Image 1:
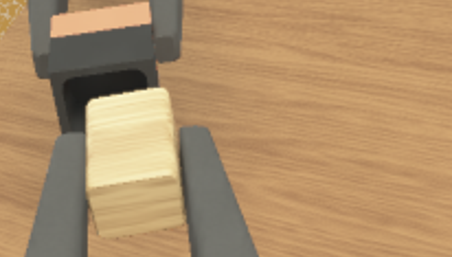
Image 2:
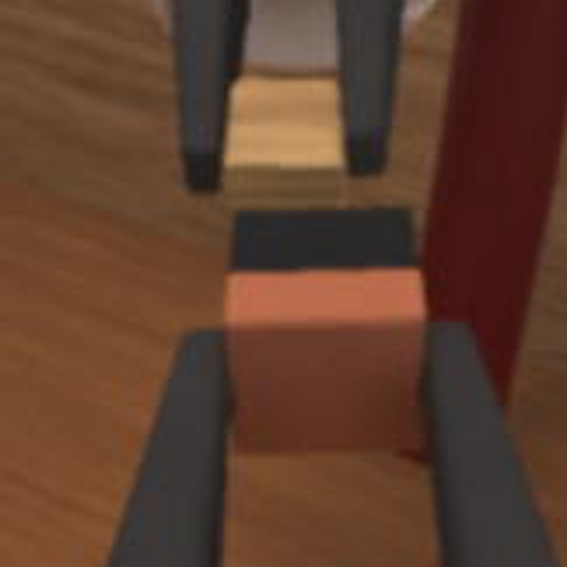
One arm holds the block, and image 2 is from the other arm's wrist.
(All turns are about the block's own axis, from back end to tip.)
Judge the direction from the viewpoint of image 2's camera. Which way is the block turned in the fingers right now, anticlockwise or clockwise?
clockwise

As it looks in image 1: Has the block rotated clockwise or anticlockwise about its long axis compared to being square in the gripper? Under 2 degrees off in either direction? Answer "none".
anticlockwise

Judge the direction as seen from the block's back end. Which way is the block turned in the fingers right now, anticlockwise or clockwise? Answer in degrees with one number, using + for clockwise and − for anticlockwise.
-8

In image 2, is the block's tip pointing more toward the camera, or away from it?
toward

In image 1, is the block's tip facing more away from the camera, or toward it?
away

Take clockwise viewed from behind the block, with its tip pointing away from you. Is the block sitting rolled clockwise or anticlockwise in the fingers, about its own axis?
anticlockwise
